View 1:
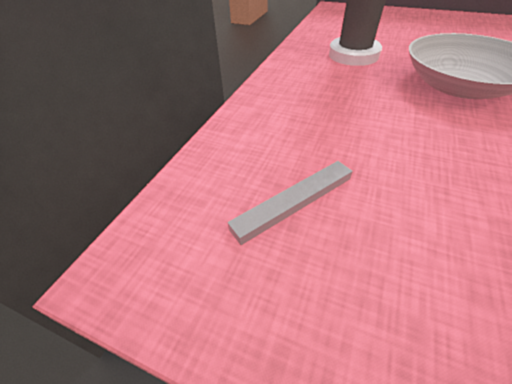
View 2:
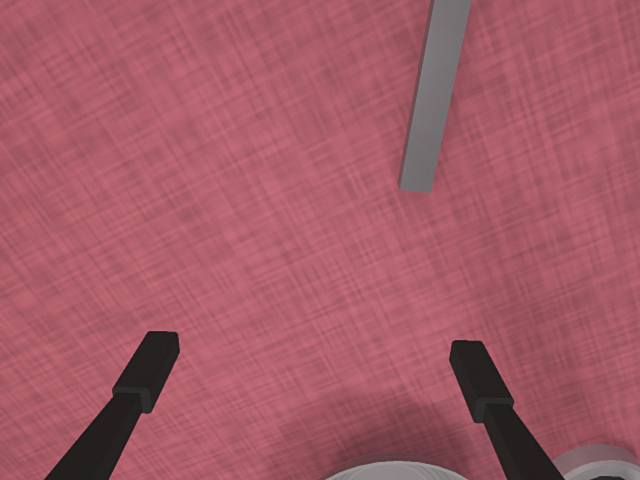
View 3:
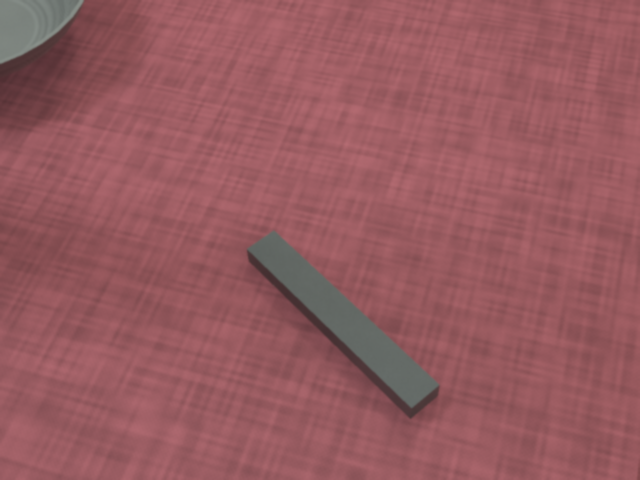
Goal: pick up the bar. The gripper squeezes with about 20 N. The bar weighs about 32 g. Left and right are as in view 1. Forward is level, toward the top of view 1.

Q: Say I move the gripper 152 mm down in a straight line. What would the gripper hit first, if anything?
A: Nothing
